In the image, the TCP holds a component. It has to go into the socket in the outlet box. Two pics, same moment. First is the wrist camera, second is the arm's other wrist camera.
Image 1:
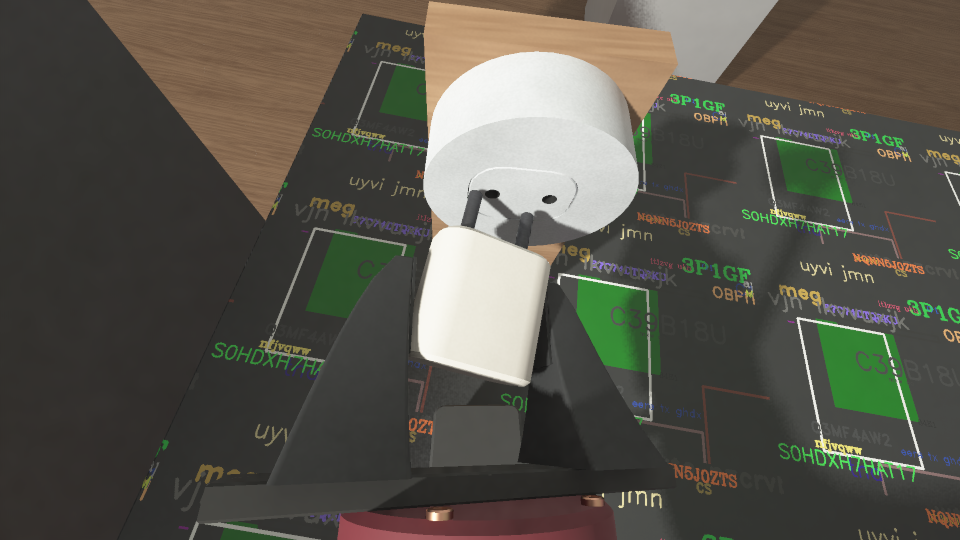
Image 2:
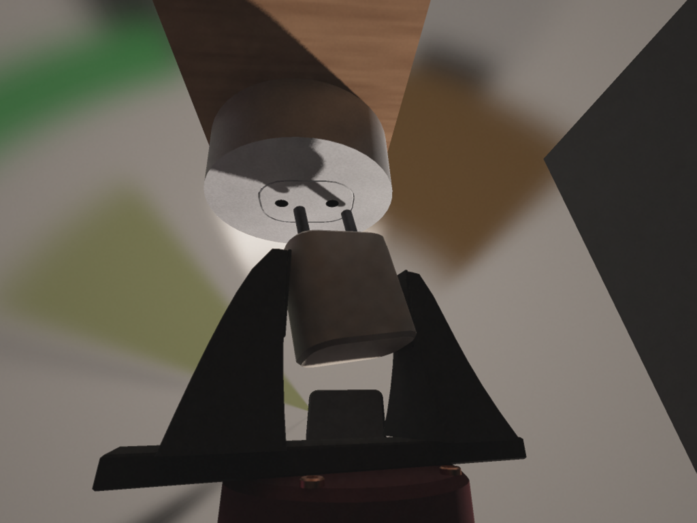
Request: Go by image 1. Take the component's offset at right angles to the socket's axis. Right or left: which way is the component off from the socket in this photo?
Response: It's off to the left.

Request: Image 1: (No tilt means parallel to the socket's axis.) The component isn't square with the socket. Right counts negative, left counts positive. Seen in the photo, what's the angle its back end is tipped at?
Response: 10°

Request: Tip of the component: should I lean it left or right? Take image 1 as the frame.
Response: Left.

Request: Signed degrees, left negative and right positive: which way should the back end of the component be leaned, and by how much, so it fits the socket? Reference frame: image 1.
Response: +10°

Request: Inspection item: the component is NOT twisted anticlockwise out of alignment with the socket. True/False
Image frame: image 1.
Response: True

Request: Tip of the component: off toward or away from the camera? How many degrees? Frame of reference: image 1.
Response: Toward, 4°

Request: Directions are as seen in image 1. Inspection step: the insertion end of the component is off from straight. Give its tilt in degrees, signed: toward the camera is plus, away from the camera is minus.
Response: 4°

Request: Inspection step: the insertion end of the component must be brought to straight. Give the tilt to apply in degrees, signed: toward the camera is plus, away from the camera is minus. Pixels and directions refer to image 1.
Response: -4°
